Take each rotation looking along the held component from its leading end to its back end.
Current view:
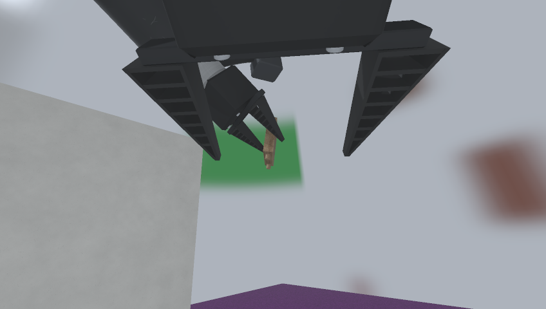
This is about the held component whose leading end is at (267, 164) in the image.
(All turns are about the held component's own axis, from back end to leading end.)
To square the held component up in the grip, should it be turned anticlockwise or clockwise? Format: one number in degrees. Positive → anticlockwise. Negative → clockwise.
-30
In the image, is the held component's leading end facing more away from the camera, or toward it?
toward
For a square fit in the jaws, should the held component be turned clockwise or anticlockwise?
clockwise
